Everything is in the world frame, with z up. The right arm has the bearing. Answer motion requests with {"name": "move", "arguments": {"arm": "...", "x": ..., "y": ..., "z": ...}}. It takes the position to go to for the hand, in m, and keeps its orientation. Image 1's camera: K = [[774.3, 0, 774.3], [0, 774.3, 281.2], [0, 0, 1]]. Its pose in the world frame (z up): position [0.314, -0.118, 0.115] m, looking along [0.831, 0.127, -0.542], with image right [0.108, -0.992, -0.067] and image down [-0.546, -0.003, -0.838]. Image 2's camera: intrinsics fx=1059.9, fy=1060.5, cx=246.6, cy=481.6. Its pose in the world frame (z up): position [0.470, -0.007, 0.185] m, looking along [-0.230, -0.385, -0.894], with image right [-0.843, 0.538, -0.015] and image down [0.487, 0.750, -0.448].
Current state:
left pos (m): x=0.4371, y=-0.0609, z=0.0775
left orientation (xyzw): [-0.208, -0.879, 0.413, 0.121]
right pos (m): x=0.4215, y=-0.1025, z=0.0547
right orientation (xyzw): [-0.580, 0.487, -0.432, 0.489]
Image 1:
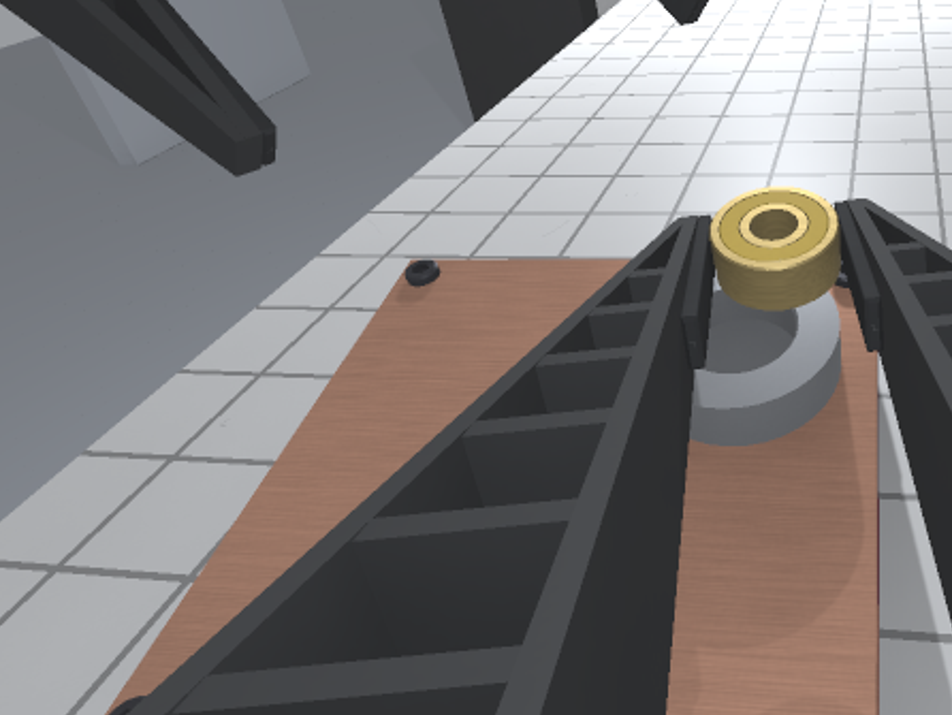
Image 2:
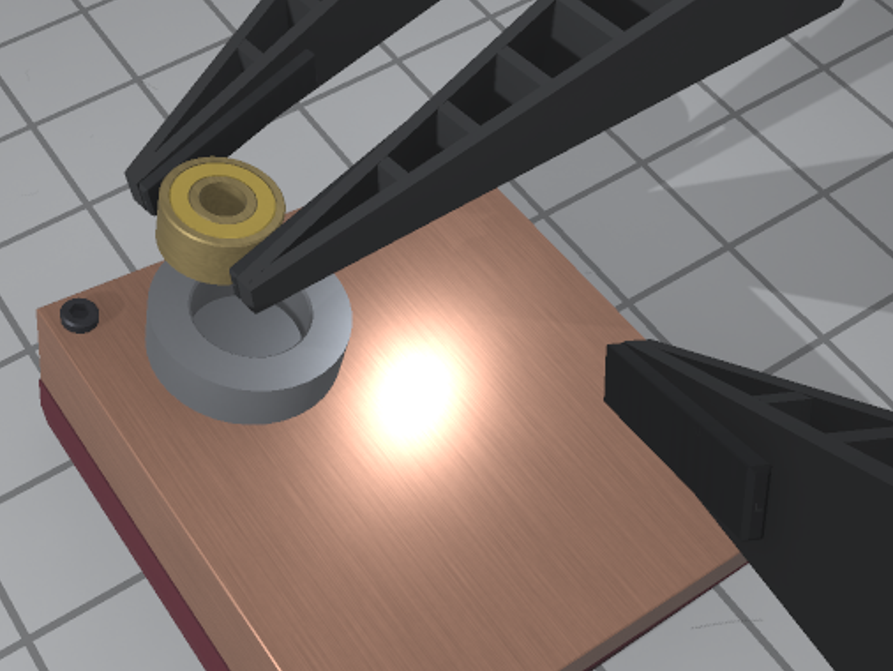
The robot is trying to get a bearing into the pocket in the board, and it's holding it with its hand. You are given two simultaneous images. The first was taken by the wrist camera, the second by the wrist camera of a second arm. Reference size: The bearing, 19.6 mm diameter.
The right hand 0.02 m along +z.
{"name": "move", "arguments": {"arm": "right", "x": 0.4215, "y": -0.1025, "z": 0.0747}}
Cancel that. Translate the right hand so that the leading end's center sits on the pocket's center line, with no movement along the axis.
{"name": "move", "arguments": {"arm": "right", "x": 0.4184, "y": -0.0949, "z": 0.0542}}
